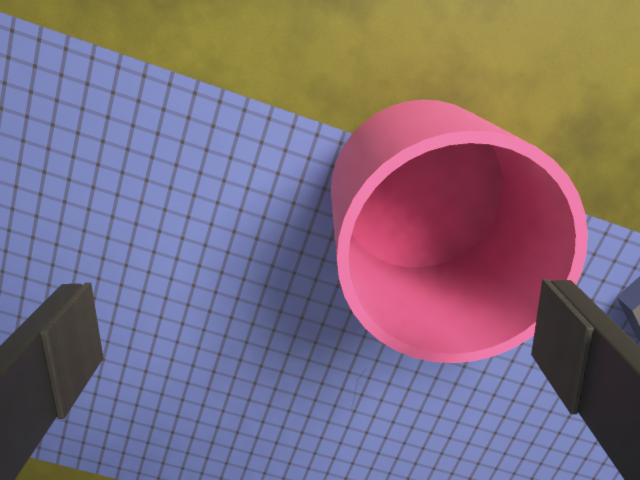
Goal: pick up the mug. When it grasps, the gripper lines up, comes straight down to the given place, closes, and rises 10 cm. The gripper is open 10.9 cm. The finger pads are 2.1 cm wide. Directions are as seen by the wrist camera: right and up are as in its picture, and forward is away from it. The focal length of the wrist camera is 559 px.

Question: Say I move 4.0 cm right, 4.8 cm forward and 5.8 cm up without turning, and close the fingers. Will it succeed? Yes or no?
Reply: No

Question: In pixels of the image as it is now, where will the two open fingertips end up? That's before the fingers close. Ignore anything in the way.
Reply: (273, 125) and (598, 123)
